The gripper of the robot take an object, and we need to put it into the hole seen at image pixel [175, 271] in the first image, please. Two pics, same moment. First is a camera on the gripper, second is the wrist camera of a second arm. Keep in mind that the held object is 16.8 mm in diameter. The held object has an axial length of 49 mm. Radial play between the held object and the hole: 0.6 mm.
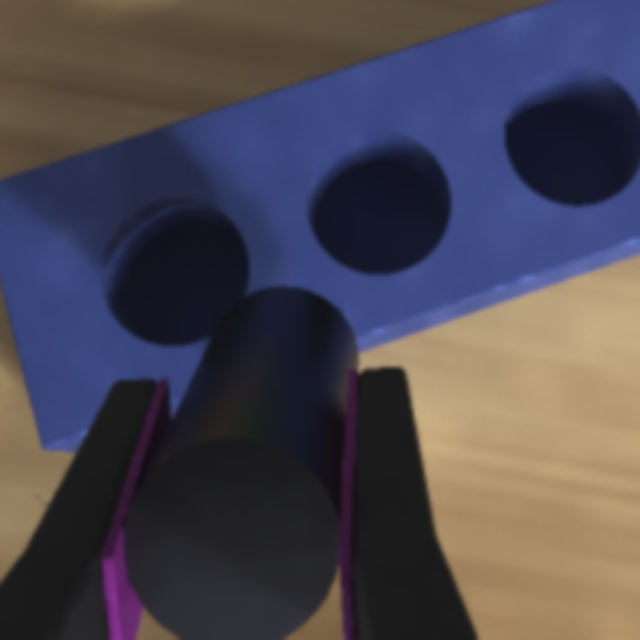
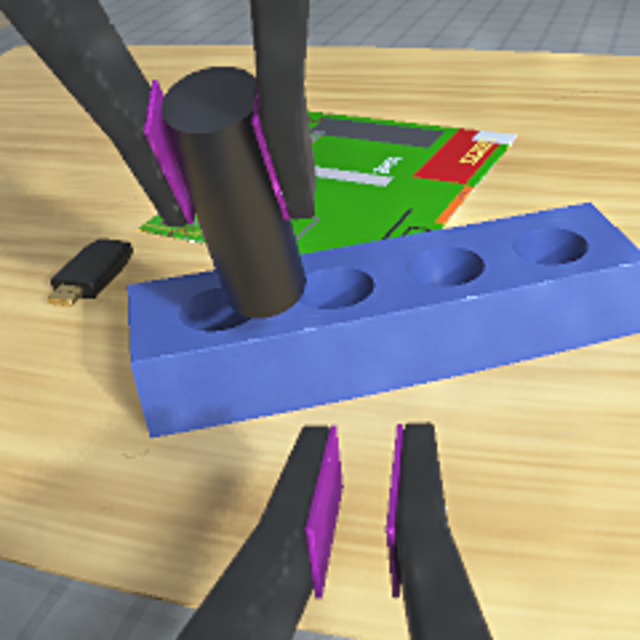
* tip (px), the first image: [283, 361]
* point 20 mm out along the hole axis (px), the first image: [150, 246]
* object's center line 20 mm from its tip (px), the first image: [266, 420]
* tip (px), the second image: [264, 284]
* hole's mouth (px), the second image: [219, 308]
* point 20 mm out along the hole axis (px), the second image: [205, 227]
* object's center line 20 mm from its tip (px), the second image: [244, 217]
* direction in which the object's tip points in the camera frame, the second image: [0.02, 0.69, 0.72]
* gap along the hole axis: 13.2 mm
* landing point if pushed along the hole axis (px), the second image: [273, 338]
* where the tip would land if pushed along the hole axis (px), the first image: [291, 369]

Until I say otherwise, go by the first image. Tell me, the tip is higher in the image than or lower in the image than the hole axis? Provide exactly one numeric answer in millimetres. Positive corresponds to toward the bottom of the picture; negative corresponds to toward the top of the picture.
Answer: 11.6

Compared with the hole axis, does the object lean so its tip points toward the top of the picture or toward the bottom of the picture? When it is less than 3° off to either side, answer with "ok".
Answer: up

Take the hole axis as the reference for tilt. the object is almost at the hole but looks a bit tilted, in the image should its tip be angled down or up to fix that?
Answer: its tip should be angled down.

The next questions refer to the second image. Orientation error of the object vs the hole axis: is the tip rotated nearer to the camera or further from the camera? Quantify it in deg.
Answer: further, 19.7°
